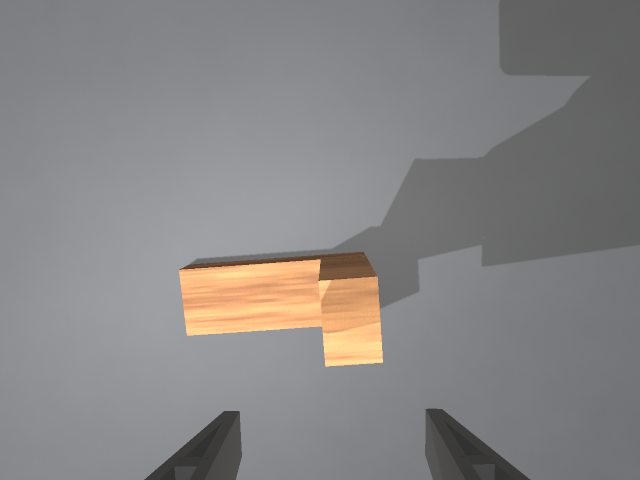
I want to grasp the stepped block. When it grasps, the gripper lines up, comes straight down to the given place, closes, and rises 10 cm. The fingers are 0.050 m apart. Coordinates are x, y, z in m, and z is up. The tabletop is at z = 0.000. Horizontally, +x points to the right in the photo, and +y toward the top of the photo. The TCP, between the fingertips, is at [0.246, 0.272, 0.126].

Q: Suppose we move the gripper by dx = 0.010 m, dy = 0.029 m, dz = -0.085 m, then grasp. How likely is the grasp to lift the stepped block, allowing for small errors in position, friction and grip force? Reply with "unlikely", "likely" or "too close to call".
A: likely

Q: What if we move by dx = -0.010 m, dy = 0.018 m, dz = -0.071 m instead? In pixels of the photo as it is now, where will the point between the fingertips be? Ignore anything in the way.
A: [308, 298]

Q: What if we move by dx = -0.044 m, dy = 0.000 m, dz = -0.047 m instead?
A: [218, 358]

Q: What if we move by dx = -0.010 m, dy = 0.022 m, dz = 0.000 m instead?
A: [294, 356]
